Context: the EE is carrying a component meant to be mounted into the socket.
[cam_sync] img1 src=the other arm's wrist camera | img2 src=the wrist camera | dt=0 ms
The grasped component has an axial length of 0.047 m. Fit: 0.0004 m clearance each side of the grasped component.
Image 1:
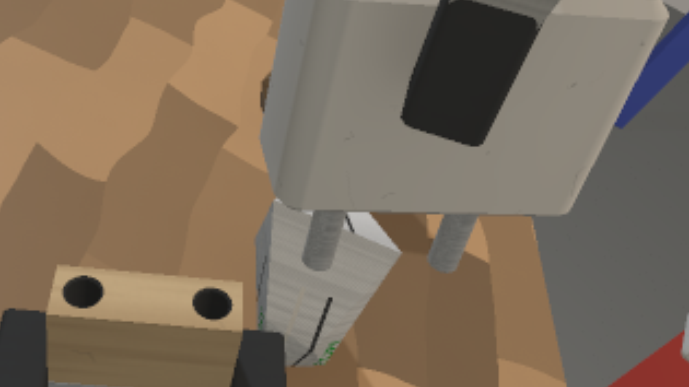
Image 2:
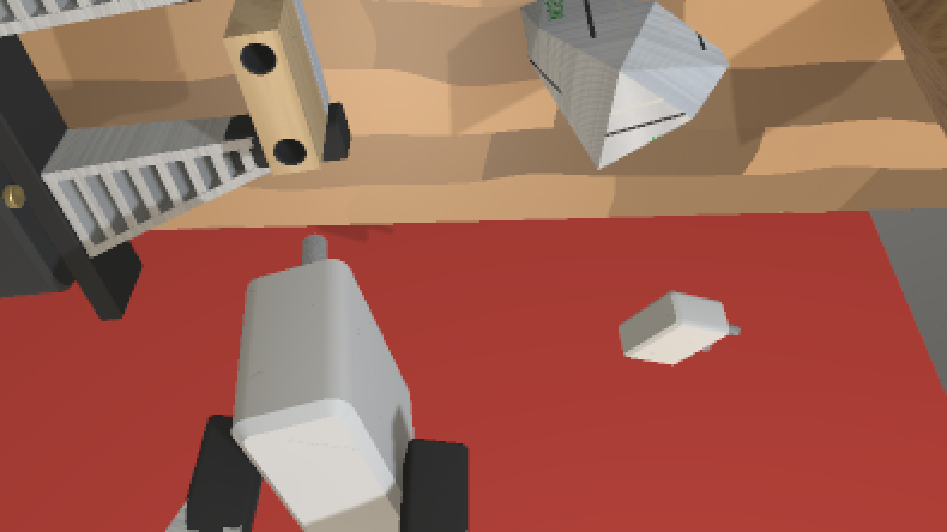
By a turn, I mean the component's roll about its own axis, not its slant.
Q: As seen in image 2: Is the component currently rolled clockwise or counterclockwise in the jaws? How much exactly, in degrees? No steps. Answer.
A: counterclockwise, 24°
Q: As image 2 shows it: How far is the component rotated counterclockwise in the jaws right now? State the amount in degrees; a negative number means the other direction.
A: 24
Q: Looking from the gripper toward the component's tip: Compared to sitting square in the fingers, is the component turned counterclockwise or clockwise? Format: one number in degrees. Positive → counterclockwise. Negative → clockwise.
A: 24
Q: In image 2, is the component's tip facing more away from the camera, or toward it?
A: away
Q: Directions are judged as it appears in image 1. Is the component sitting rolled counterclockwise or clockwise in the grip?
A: counterclockwise
